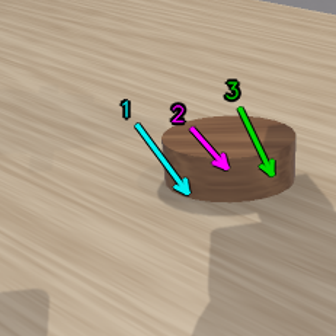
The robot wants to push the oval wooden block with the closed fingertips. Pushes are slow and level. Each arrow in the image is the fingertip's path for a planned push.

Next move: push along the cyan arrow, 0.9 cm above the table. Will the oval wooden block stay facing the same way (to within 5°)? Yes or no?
No
